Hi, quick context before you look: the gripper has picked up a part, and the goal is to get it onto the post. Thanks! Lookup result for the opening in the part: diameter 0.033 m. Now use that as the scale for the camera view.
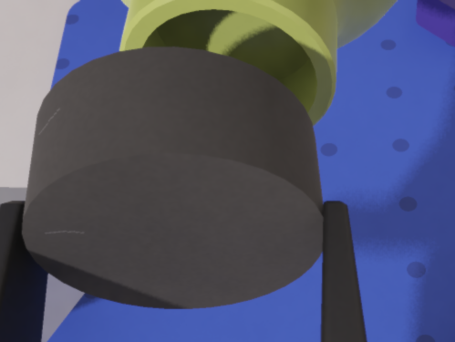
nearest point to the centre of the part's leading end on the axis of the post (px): [221, 148]
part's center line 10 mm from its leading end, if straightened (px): [173, 207]
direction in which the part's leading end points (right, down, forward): [-0.12, -0.87, 0.47]
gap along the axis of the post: 0.0127 m
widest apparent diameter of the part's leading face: 279 px
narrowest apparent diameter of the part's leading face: 175 px

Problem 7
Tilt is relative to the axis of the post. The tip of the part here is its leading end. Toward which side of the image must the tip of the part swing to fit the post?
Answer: Right

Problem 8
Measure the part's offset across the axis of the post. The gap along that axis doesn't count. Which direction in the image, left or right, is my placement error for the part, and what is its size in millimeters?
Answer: Left, 5.2 mm

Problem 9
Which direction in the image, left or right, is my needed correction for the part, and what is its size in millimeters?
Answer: Right, 5.2 mm
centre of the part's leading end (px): [182, 148]

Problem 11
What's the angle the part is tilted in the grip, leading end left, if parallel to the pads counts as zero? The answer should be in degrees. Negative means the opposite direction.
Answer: 7
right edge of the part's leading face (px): [311, 159]
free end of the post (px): [230, 81]
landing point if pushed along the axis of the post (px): [193, 81]
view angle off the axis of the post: 46°
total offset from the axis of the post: 0.0054 m
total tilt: 7°
